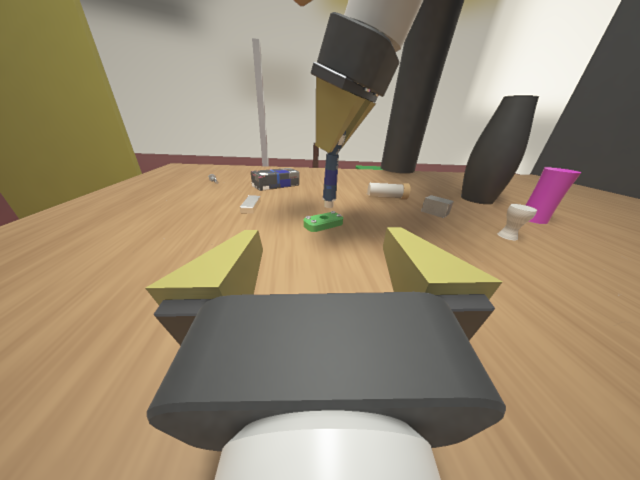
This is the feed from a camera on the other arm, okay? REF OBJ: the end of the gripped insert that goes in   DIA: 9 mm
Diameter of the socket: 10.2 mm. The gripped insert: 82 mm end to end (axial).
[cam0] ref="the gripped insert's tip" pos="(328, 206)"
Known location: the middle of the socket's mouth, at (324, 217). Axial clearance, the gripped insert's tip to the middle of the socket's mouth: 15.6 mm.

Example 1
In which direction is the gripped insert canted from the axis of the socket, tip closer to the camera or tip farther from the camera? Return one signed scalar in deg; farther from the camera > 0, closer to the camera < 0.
0
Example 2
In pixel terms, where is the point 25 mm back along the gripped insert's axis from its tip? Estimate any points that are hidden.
(330, 181)
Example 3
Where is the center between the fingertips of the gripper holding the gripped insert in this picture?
(328, 148)
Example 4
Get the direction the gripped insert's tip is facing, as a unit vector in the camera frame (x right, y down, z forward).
[-0.05, 0.87, 0.50]
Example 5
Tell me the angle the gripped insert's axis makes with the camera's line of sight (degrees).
70
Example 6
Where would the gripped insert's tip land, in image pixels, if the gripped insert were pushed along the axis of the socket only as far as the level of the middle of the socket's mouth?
(327, 220)
